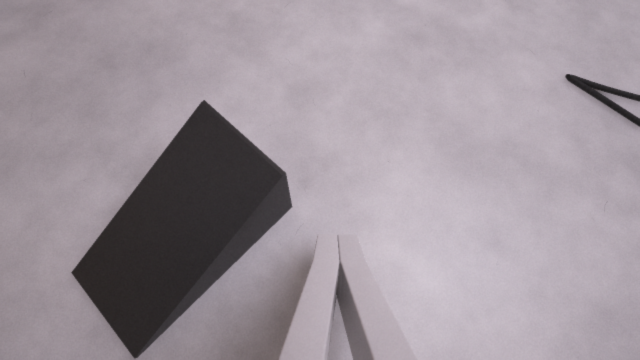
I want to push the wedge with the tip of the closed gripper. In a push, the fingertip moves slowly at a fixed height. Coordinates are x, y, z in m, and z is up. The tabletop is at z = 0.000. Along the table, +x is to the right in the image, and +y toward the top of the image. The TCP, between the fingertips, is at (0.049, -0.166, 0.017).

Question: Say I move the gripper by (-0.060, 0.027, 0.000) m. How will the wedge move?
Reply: It slides, and turns counterclockwise by about 20° (seen from above).

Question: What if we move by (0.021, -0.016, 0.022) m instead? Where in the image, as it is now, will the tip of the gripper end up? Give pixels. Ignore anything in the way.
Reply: (389, 281)

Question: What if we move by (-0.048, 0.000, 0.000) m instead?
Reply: (241, 252)

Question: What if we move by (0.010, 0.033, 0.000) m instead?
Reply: (353, 192)

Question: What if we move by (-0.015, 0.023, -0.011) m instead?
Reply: (307, 215)

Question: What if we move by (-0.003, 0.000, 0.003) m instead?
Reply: (330, 252)

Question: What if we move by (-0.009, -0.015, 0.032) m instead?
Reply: (319, 278)

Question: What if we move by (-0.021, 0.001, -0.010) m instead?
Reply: (295, 254)
